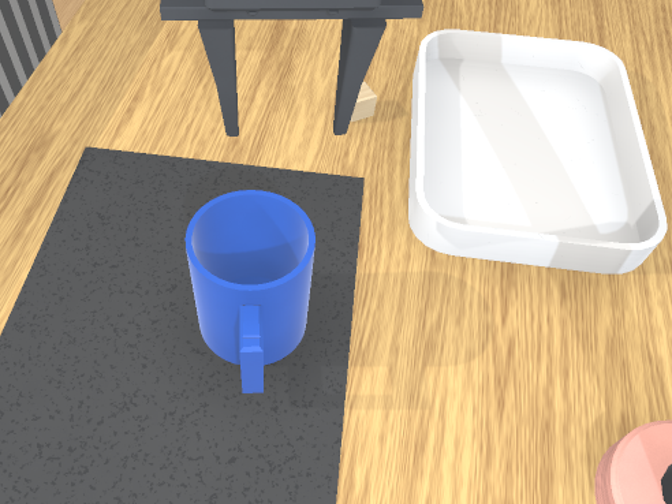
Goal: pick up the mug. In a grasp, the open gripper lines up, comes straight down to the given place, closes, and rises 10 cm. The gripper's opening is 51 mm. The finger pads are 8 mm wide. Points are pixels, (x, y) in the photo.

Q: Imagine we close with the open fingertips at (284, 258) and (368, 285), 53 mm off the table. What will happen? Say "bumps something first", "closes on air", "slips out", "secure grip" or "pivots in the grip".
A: secure grip
